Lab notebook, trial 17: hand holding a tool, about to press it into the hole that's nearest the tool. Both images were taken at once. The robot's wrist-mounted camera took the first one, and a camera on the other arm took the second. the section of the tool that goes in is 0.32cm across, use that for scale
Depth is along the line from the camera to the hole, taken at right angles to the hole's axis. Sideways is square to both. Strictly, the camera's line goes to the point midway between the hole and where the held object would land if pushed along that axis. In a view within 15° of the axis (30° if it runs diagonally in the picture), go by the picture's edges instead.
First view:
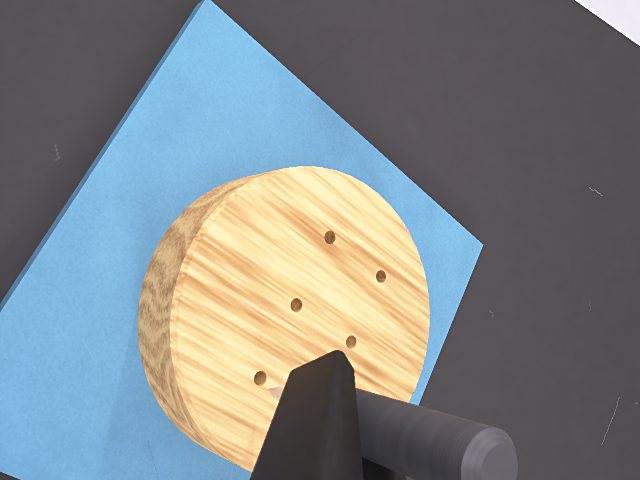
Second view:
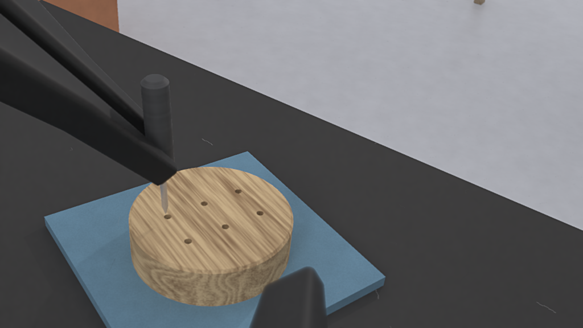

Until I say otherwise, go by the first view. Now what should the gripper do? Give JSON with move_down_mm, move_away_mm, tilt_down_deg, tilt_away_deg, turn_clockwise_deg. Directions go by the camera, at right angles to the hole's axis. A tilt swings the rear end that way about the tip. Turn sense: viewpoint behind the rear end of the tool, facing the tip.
{"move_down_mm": -1.9, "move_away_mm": -1.0, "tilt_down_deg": -1, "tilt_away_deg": 2, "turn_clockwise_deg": 0}

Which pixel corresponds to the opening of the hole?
[260, 378]

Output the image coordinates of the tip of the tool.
[268, 389]

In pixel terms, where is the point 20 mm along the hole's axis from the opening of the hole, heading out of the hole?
[305, 391]

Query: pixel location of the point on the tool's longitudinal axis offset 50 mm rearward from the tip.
[401, 436]

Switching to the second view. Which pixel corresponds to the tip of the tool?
[165, 213]

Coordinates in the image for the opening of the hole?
[167, 216]

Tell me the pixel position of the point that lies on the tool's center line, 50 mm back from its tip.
[158, 124]

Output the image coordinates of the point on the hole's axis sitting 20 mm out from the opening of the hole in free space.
[166, 184]

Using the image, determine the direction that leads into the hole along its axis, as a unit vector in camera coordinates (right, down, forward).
[-0.10, 0.81, 0.58]

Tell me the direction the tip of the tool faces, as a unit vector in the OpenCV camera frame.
[-0.05, 0.82, 0.57]

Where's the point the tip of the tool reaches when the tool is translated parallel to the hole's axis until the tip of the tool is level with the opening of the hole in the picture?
[165, 219]

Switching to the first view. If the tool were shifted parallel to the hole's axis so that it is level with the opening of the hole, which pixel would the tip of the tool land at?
[261, 387]
